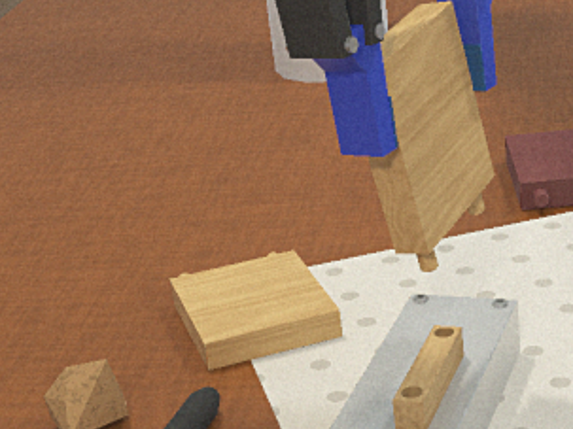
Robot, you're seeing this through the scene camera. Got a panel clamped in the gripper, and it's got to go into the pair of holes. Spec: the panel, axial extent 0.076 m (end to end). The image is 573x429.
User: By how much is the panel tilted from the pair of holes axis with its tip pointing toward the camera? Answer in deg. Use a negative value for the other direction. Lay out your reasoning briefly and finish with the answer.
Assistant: If it were straight, the panel would be seen about 65° from end-on
It's seen about 65° from end-on
Its upper end leans 65 - 65 = 0°
Final answer: 0
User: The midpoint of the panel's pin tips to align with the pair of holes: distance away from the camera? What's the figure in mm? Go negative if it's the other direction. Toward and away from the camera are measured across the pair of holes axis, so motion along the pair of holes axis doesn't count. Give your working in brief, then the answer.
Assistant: Tip at (454, 239), pair of holes at (428, 361)
Gap along the axis ≈ 31.4 mm
Pushed straight in, it lands at (460, 319)
Its miss has a component of 39.4 px away from the camera
Scale that way ≈ 1.38 px/mm
Offset = 39.4 / 1.38 = 28.6 mm
Final answer: -28.6
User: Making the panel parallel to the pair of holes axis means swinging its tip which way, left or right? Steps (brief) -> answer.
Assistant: Tip at (454, 239)
50 mm back along its center line: (418, 106)
If it were straight, that would be at (443, 101)
The difference has a component of 25.0 px left
At about 3.03 px/mm, that's 25.0 / 3.03 = 8.3 mm
Its upper end leans asin(8.3 / 50) = 10° that way, so its tip points right
Final answer: Left
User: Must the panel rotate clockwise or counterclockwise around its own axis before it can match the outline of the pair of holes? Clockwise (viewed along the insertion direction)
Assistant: Counterclockwise
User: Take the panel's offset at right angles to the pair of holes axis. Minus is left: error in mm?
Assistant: 12.1 mm
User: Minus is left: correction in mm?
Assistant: -12.1 mm
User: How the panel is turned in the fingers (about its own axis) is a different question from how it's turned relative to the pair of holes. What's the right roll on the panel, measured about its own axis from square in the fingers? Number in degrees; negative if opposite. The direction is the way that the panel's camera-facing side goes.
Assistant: 3
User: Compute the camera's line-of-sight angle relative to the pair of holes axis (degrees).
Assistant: 60°
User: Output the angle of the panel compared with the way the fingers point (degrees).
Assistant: 8°
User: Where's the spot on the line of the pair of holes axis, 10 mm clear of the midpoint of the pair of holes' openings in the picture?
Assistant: (426, 335)
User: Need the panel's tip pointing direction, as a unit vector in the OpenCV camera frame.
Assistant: [0.25, 0.86, 0.45]
